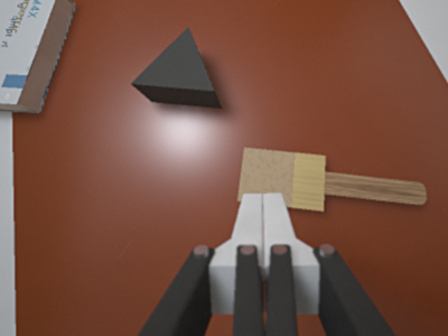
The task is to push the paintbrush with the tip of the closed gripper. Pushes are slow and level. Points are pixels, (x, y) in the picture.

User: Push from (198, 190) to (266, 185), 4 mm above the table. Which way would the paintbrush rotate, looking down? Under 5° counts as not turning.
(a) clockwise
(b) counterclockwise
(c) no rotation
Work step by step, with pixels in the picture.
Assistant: In the picture, it goes mostly right.
The center of mass is at (314, 182).
The push's line passes through the center of mass.
Pushing right, through the center of mass, slides it with almost no turn.
Answer: c
